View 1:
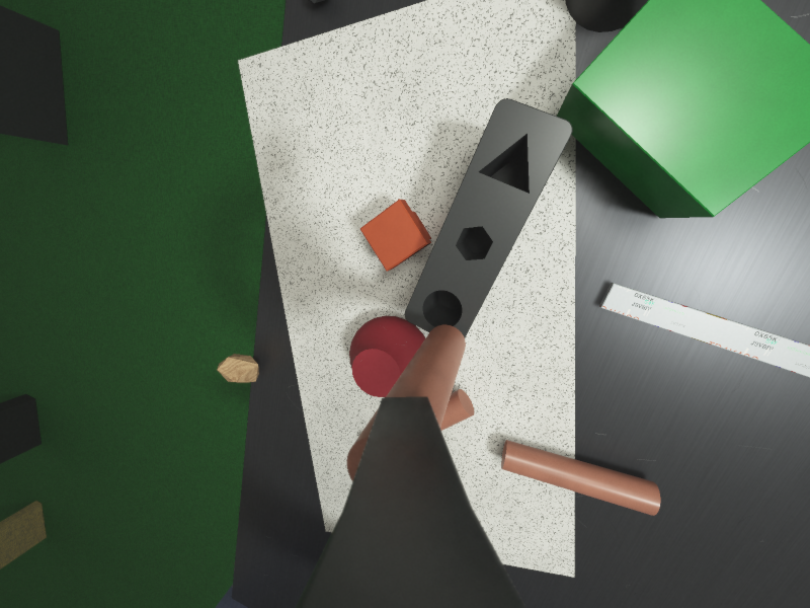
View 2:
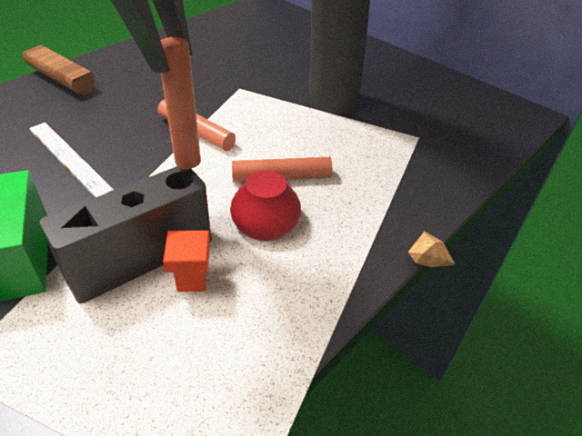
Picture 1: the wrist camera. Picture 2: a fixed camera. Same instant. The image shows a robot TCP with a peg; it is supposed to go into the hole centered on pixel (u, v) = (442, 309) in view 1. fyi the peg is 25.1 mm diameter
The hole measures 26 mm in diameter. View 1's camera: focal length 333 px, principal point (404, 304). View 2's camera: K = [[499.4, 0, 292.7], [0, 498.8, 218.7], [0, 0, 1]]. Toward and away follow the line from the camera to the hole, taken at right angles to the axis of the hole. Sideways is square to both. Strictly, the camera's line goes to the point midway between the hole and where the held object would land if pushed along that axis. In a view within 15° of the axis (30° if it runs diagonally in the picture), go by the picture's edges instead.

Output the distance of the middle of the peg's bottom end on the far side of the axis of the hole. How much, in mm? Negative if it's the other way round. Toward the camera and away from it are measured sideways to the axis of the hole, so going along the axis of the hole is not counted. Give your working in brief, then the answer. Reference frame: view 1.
View 1: tip at (445, 343), hole at (442, 309)
View 2: tip at (188, 161), hole at (179, 180)
Let g be the gap along the axis, d the offset away from view 1's camera, and s the offset to the right in view 1
s ≈ 13.0 mm
In view 1 it looks 16.2 mm out along the axis: 0.3 g + 0.95 d - 0.09 s = 16.2
In view 2 it looks 17.4 mm out along the axis: 0.77 g + 0.2 d + 0.6 s = 17.4
Solving: g = 8.4 mm, d = 15.6 mm
So: 15.6

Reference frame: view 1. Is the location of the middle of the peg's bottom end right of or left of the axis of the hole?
Right

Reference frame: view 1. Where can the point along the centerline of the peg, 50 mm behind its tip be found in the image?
(429, 377)

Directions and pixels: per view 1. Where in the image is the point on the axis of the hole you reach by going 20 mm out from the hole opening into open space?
(436, 318)

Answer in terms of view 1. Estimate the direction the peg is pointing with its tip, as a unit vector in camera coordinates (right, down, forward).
[0.28, -0.23, 0.93]

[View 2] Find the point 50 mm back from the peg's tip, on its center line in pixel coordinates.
(182, 116)

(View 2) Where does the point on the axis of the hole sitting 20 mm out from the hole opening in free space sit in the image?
(176, 163)

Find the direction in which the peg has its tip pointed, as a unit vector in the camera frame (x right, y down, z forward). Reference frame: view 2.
[-0.04, 0.71, 0.70]

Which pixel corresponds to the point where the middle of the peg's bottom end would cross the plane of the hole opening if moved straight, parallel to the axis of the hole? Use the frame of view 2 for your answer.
(188, 167)

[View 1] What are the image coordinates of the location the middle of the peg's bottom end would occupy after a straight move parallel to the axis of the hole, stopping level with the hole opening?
(447, 339)

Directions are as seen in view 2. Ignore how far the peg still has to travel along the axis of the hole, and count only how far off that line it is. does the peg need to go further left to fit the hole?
yes

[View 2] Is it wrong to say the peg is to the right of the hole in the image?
No
